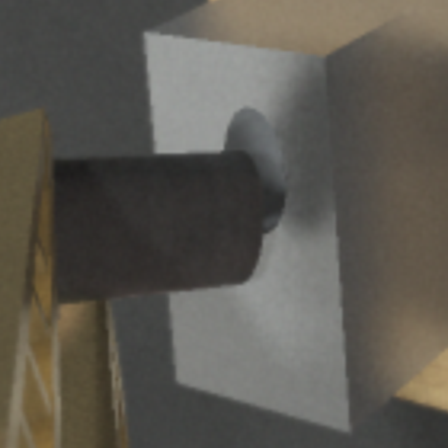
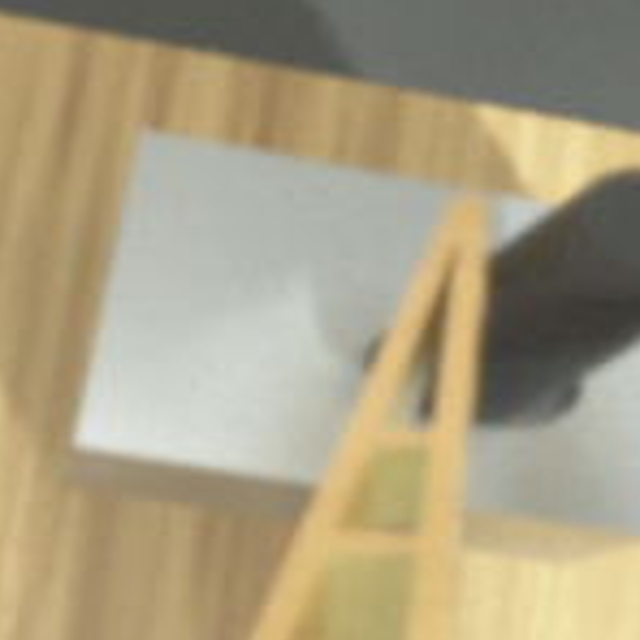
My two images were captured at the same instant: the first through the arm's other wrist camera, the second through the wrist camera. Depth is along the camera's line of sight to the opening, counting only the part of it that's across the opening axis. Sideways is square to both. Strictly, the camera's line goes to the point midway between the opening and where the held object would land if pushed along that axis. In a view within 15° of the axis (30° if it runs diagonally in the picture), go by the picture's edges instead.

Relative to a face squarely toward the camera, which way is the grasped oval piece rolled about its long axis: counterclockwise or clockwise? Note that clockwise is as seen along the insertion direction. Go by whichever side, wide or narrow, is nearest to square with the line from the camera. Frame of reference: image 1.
clockwise
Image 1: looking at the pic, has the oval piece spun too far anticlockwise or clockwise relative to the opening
anticlockwise
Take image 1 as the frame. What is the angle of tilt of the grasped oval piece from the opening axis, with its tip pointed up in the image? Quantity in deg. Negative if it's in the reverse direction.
-20
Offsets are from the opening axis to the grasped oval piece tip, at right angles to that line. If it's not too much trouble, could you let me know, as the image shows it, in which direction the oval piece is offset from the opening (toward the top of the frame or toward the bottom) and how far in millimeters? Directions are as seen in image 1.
Toward the bottom of the frame, 3 mm
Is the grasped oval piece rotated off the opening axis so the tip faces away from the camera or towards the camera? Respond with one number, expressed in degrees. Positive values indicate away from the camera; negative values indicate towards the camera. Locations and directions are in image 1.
-2
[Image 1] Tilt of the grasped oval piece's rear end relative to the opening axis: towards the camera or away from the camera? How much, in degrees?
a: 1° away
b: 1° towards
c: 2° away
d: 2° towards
c
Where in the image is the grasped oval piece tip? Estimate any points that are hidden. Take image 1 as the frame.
[239, 217]
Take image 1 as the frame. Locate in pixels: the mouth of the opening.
[254, 171]
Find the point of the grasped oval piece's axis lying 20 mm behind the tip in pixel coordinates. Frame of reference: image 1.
[87, 229]
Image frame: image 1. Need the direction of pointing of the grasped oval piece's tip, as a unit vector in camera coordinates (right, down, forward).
[0.79, 0.04, 0.61]
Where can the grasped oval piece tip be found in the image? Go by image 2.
[454, 374]
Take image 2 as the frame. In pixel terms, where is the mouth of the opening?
[487, 374]
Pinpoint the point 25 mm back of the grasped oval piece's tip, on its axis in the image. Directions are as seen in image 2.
[630, 256]
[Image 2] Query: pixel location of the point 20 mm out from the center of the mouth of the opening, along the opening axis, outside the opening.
[541, 334]
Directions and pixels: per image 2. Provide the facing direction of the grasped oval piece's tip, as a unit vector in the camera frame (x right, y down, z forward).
[-0.49, 0.45, 0.75]
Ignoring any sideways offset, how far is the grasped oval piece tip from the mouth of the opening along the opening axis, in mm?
5 mm
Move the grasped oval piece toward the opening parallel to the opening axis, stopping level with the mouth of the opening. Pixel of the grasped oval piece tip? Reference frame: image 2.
[443, 383]
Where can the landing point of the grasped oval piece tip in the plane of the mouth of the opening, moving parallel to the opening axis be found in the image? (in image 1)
[266, 200]
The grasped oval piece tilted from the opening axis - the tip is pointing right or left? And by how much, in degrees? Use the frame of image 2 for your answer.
left, 17°
